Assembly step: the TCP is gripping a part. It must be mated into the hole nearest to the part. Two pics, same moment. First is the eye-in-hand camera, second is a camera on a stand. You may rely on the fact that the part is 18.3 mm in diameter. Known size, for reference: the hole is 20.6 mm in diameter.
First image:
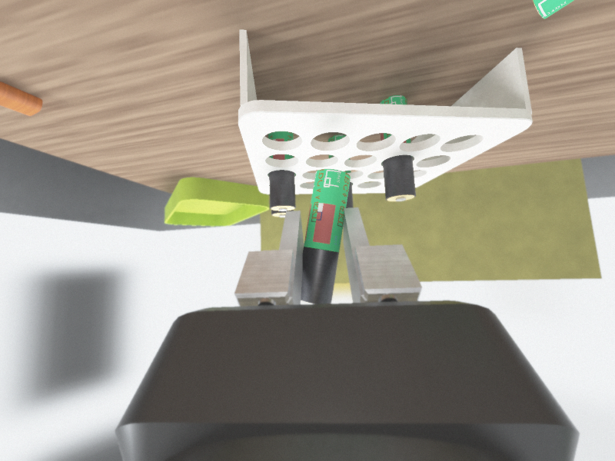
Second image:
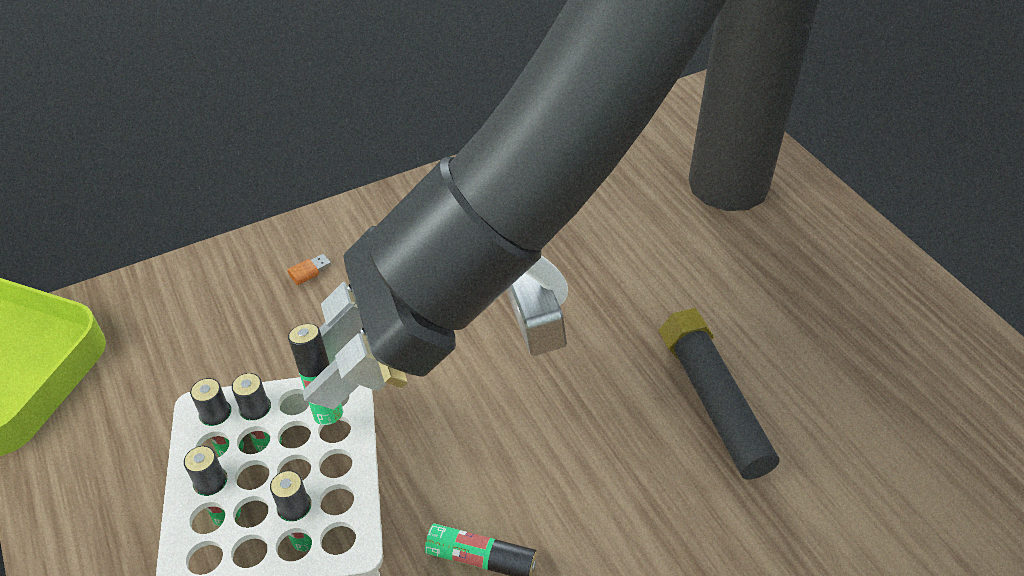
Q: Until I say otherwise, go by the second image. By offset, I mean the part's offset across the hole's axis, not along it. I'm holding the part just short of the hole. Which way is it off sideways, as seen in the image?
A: Left.
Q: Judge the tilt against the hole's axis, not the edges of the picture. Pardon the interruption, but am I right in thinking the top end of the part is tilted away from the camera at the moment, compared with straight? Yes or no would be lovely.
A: Yes
